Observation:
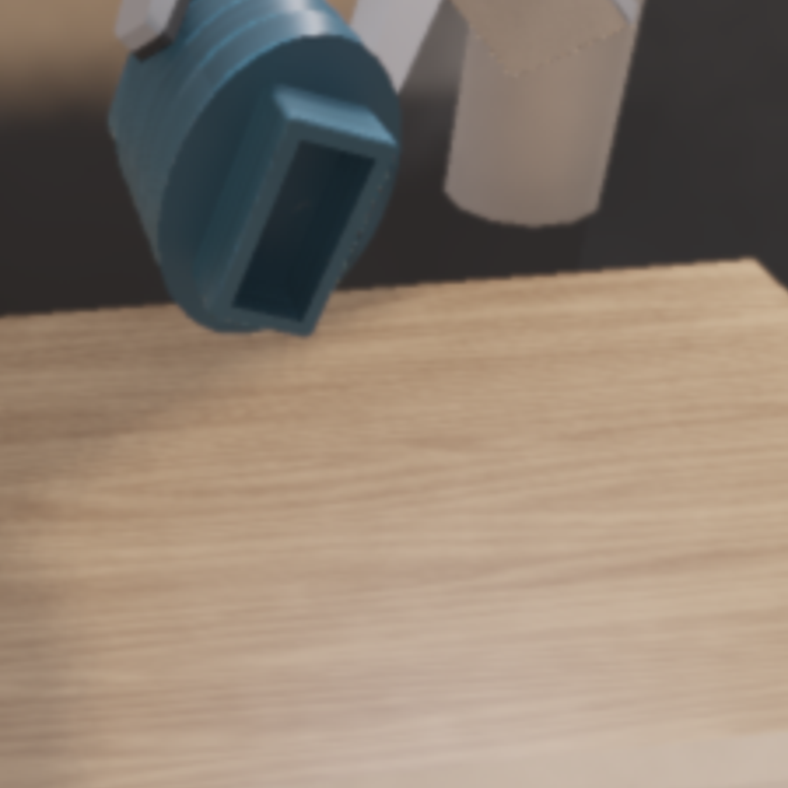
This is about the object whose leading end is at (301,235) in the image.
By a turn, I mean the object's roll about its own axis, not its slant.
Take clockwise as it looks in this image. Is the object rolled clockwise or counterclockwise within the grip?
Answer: counterclockwise
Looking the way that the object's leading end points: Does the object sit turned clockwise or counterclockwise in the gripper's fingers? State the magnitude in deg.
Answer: 29 degrees clockwise
